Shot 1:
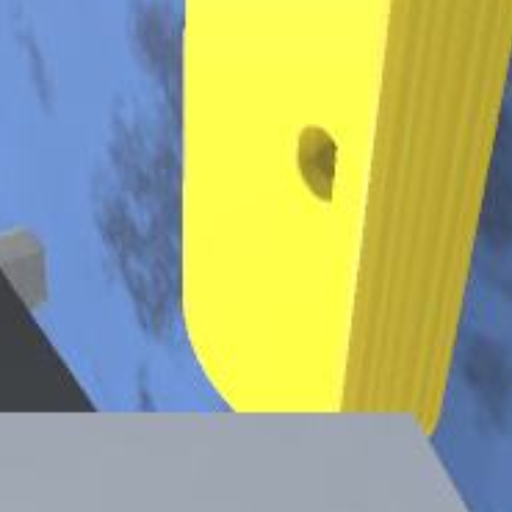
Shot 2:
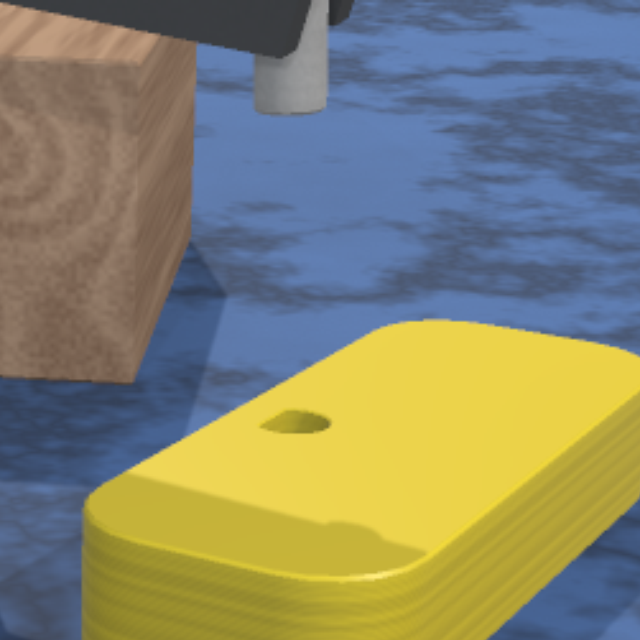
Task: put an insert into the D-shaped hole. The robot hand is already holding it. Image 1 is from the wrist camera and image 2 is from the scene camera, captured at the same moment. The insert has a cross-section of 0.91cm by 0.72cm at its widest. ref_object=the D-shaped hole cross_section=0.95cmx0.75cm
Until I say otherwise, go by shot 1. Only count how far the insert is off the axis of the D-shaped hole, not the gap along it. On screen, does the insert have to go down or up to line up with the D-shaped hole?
Up
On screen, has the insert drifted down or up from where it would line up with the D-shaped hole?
Down
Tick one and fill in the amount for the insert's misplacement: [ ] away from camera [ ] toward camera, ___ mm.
Toward camera, 2.1 mm
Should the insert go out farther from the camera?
Yes
